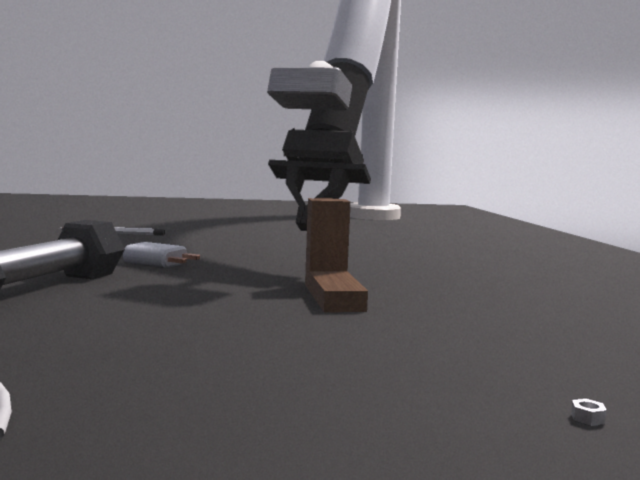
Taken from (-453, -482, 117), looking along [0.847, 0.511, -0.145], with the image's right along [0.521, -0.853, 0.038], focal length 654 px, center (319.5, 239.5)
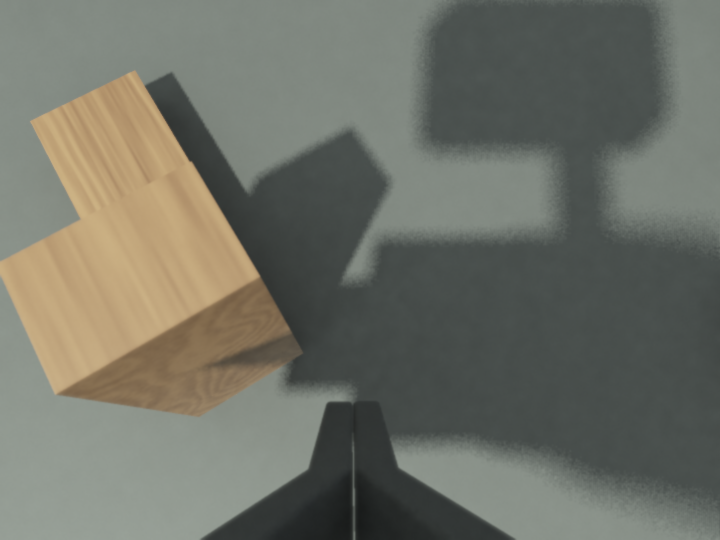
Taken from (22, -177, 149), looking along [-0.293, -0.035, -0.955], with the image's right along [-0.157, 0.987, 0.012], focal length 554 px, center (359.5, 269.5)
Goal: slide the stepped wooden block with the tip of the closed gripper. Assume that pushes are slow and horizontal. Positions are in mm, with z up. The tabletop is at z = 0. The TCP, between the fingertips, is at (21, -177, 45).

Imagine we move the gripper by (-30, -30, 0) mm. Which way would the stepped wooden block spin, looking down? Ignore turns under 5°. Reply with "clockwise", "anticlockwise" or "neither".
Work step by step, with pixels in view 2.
The push goes from (353, 437) to (225, 256).
In view 2, it goes mostly up.
The center of mass is at (173, 266). Projected to the push's height, it's at (141, 234).
The push's line passes right of the center of mass.
Pushing up, right of the center of mass, turns it counterclockwise.
Answer: anticlockwise
